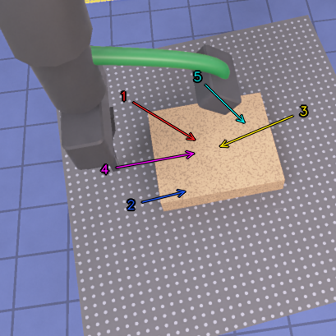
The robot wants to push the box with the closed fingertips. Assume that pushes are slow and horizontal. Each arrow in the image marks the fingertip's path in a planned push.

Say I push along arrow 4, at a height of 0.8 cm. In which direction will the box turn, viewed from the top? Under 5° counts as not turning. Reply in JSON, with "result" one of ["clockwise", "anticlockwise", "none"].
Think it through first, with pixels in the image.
The push goes from [116, 167] to [193, 153].
In the image, it goes mostly right.
The center of mass is at [213, 149].
The push's line passes through the center of mass.
Pushing right, through the center of mass, slides it with almost no turn.
Answer: {"result": "none"}
